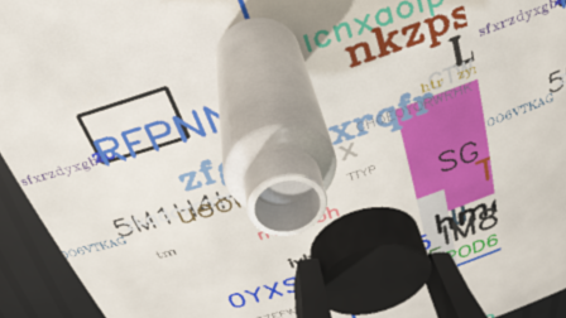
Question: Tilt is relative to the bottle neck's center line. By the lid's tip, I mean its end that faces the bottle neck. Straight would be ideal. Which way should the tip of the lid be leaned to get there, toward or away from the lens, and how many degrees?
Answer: Away from the lens, 7°
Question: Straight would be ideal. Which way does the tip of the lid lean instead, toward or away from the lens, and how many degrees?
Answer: Toward the lens, 7°
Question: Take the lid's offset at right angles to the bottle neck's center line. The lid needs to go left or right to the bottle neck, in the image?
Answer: Left
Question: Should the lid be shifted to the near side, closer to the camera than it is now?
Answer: No
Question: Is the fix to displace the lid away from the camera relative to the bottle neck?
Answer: Yes
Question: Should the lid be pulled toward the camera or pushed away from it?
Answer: pushed
